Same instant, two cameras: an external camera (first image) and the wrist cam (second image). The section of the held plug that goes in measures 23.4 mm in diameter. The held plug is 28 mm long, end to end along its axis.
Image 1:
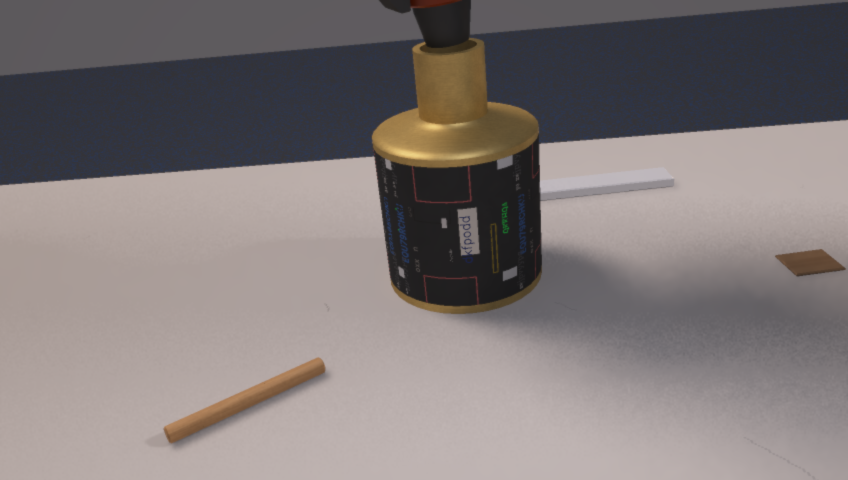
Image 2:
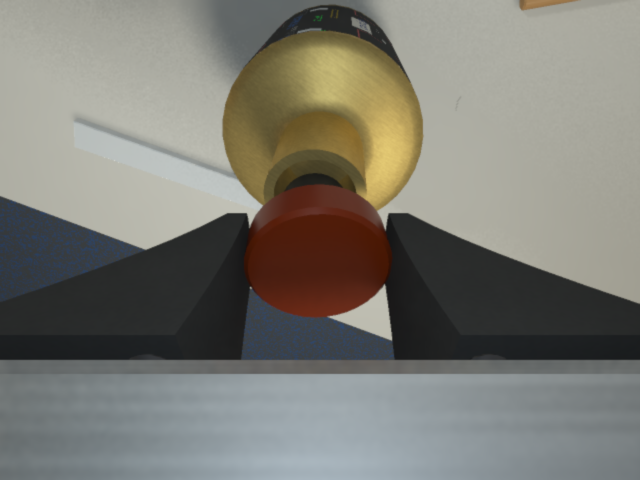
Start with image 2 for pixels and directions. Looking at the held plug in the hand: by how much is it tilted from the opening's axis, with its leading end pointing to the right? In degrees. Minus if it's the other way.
-6
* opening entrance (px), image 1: (448, 46)
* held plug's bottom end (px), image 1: (447, 40)
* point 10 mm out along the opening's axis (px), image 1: (446, 21)
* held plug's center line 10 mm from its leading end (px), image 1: (443, 16)
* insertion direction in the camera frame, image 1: [0.09, 0.88, 0.46]
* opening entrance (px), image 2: (315, 197)
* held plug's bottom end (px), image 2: (314, 201)
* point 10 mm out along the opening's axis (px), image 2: (312, 218)
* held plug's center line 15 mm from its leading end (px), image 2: (316, 234)
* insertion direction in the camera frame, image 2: [0.06, -0.63, 0.78]
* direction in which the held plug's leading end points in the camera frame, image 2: [-0.04, -0.63, 0.78]
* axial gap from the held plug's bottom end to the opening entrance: 2.1 mm
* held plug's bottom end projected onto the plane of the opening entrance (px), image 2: (314, 198)
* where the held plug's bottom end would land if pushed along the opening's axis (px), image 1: (448, 45)
